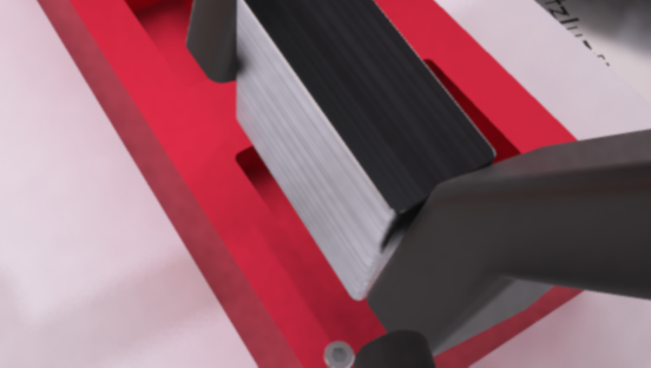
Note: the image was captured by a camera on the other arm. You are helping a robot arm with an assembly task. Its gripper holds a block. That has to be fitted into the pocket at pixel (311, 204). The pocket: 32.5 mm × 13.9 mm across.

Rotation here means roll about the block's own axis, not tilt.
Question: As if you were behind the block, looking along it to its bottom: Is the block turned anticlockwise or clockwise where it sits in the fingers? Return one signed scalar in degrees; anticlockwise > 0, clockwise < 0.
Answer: 0
